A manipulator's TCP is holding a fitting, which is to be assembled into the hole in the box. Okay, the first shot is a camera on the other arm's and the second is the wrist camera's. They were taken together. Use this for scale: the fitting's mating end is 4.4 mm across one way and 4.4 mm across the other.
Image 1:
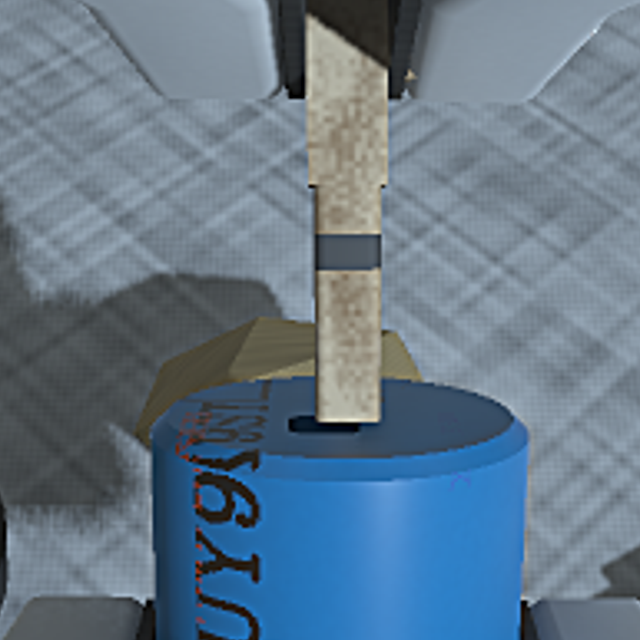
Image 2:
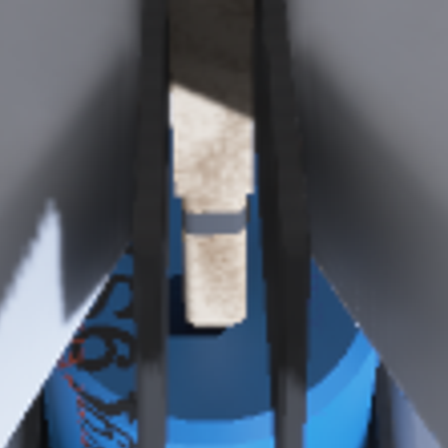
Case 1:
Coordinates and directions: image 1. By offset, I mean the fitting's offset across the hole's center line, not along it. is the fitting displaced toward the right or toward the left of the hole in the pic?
toward the right
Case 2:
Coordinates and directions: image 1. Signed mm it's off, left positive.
-1.6 mm
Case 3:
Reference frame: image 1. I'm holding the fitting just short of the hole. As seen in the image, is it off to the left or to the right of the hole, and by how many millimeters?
To the right, 1.6 mm
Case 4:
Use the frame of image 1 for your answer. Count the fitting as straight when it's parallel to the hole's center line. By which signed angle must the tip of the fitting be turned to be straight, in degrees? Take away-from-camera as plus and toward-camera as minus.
+6.3°
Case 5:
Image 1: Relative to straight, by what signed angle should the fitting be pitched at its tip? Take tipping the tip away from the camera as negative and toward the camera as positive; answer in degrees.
-6.3°
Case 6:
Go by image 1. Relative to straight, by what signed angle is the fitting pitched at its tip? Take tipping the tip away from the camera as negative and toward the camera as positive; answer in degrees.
+6.3°
